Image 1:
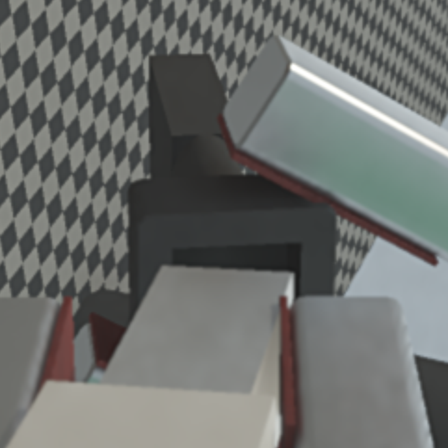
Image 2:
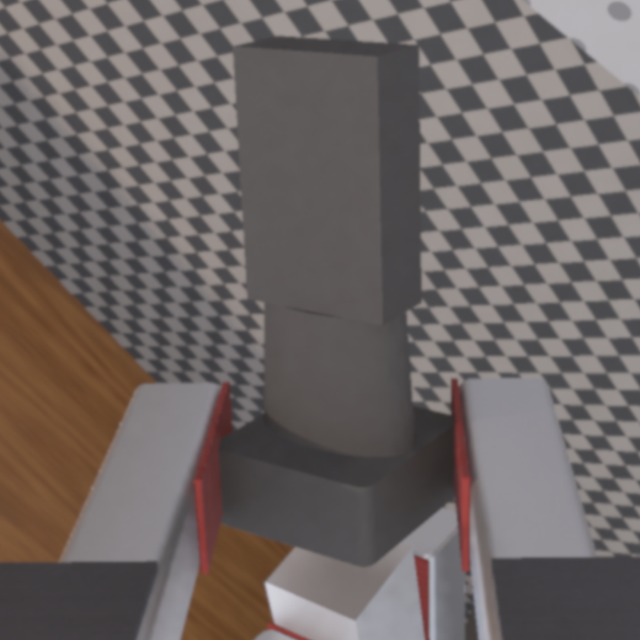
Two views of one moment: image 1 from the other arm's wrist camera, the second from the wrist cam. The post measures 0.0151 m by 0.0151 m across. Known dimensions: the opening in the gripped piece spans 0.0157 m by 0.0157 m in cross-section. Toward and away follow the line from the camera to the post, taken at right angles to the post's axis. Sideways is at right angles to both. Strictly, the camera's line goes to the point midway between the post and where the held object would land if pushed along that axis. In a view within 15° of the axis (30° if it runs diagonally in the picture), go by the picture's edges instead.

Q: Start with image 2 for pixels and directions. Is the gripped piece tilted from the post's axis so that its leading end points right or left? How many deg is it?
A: Left, 7.1°
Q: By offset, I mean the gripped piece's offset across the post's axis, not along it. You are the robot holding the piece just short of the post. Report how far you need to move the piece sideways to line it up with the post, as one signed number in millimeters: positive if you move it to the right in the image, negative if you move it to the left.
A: -2 mm
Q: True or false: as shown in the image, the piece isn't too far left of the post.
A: True
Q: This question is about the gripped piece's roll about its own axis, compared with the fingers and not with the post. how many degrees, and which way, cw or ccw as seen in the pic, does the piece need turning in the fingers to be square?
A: 31.5° ccw
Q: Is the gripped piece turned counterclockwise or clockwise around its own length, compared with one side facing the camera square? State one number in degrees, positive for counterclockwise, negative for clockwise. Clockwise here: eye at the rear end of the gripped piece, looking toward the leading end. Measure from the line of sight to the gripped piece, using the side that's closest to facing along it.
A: -34.3
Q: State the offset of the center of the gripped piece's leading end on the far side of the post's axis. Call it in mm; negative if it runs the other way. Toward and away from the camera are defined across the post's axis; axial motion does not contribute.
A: 0
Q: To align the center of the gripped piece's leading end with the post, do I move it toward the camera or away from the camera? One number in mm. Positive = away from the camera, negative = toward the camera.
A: 0
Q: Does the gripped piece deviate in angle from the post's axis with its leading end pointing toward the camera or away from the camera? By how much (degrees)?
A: Toward, 16.5°
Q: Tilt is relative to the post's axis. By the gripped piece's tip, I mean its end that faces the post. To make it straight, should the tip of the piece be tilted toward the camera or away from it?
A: The tip should be tilted 16.5° away from the camera.
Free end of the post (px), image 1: (227,330)
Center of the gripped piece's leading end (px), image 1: (236,303)
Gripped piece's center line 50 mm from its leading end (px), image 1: (188,146)
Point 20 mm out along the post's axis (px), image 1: (252,267)
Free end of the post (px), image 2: (339,564)
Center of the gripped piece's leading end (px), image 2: (340,507)
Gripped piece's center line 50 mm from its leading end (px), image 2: (328,143)
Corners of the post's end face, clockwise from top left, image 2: (324,512), (412,546), (355,621), (265,582)
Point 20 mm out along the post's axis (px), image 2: (320,460)
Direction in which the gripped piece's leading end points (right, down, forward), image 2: [0.03, 0.94, 0.35]
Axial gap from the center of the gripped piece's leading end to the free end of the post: 11 mm
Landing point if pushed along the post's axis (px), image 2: (350,564)
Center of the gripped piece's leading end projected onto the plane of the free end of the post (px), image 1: (221,340)
